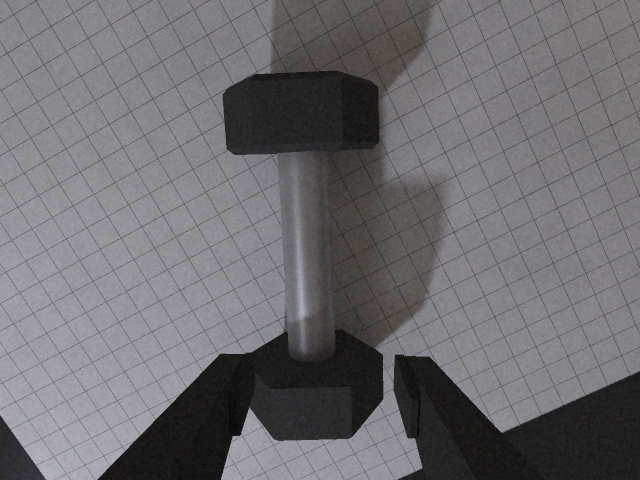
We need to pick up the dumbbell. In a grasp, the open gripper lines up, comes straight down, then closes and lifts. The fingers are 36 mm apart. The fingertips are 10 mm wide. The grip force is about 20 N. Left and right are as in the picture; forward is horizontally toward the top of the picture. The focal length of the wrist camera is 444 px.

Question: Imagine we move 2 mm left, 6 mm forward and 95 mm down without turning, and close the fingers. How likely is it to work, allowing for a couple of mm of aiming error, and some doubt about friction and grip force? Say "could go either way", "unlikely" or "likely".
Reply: unlikely

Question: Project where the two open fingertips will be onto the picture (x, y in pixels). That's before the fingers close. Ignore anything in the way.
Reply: (283, 262) and (360, 263)

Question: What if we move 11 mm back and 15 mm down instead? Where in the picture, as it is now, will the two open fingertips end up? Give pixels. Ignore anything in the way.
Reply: (264, 381) and (385, 382)

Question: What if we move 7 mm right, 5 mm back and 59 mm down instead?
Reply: (296, 312) and (388, 313)

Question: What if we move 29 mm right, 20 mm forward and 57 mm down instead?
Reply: (355, 250) and (450, 251)
